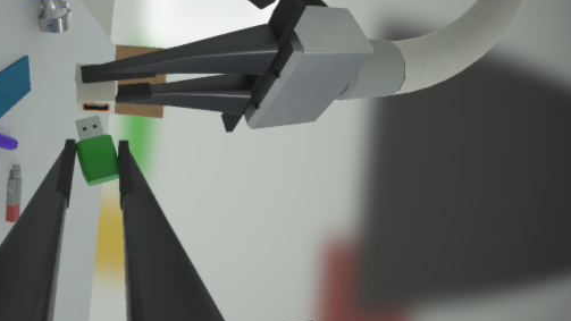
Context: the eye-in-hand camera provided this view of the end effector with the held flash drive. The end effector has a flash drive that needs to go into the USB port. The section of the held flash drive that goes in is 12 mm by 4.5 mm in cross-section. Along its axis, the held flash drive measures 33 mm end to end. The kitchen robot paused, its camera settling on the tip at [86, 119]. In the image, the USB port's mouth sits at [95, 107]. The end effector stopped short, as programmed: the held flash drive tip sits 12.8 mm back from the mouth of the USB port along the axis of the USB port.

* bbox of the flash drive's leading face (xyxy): [75, 114, 98, 124]
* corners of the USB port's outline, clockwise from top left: [83, 104], [107, 104], [107, 110], [84, 109]
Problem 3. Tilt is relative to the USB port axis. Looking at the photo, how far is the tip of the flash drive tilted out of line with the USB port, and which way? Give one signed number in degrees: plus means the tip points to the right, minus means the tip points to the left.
-17°
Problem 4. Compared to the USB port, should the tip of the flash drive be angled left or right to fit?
Right.
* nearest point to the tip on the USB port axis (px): [95, 127]
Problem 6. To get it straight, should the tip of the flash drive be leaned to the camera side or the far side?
Lean it 5° to the far side.
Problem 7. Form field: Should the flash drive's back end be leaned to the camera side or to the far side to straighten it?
The back end should be leaned 5° to the camera side.
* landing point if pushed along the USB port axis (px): [88, 98]
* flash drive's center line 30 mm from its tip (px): [102, 174]
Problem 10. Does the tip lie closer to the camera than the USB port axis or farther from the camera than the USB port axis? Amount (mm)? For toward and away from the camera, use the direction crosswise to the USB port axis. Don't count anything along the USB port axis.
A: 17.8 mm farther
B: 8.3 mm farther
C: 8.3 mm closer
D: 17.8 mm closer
C
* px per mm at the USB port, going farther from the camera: 1.0
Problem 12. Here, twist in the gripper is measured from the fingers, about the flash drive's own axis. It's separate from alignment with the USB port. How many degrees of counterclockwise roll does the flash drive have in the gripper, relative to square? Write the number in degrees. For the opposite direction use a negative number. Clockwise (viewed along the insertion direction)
-1
